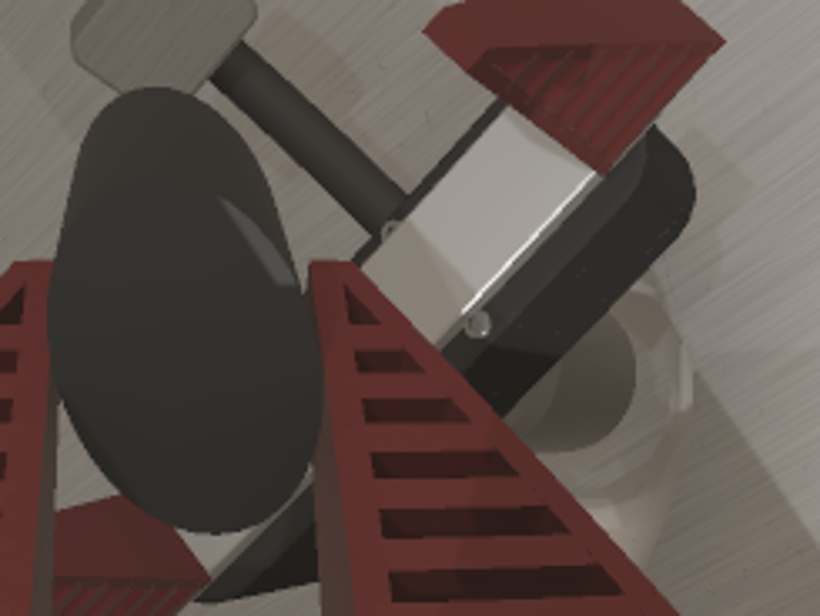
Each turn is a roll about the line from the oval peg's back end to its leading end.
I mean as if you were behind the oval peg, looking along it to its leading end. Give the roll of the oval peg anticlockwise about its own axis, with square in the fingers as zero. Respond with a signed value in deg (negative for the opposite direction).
17
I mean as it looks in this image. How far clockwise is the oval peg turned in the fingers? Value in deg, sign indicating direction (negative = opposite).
-17
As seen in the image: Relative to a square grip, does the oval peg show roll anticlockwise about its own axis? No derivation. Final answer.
yes
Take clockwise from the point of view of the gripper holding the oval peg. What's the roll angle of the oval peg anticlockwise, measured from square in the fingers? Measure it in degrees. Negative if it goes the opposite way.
17
